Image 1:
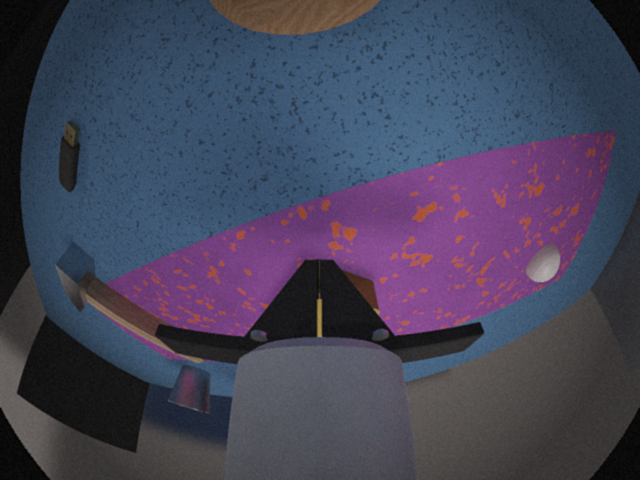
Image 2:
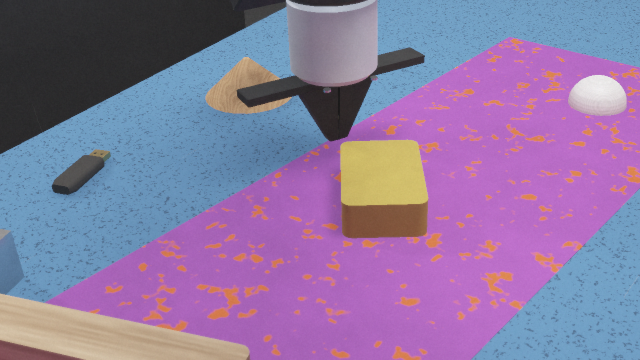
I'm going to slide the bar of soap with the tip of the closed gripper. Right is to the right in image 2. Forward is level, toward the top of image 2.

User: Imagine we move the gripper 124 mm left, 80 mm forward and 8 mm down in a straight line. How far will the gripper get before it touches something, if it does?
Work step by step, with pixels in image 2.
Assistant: Path of the gripper's tip: [336, 137] to [174, 104]
Height above the table: 18 mm to 10 mm
Nothing is in the way.
Answer: All the way
